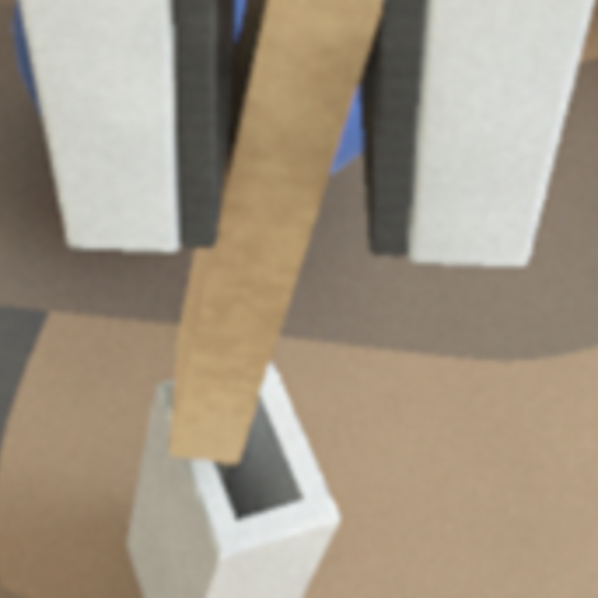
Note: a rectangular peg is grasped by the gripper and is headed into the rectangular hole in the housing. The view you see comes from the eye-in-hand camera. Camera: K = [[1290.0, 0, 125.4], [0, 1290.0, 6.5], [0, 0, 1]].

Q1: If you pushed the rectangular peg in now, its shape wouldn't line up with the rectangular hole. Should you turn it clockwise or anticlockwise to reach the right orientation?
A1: Turn it anticlockwise.
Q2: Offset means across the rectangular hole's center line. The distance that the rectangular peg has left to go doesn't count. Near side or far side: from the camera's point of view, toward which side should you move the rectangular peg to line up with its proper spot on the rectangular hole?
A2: Near side
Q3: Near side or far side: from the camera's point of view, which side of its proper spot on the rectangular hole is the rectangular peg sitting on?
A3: Far side
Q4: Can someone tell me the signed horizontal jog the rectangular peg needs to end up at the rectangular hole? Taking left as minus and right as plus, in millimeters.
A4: +4.4 mm
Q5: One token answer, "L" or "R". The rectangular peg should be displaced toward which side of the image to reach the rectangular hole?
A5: R
